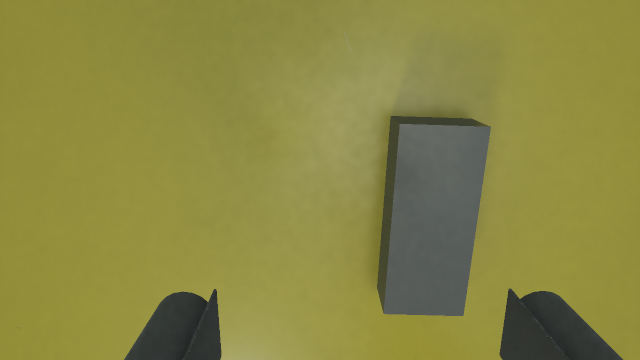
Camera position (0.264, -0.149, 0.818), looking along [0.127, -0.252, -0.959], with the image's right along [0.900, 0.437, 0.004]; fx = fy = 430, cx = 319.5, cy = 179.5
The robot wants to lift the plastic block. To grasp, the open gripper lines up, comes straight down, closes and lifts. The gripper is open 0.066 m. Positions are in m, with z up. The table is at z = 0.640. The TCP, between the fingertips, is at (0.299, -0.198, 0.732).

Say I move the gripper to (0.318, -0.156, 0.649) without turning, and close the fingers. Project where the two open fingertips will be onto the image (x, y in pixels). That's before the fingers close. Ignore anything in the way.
(350, 133) and (516, 133)

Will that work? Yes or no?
Yes

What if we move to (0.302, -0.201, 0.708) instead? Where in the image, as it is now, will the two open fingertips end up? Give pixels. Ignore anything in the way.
(243, 285) and (472, 284)

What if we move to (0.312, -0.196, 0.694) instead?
(287, 262) and (493, 261)

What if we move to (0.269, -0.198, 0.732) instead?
(94, 272) and (390, 271)

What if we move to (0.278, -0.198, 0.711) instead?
(166, 249) and (409, 248)

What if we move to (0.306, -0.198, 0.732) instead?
(247, 332) and (529, 331)

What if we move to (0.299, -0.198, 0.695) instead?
(245, 252) and (455, 252)
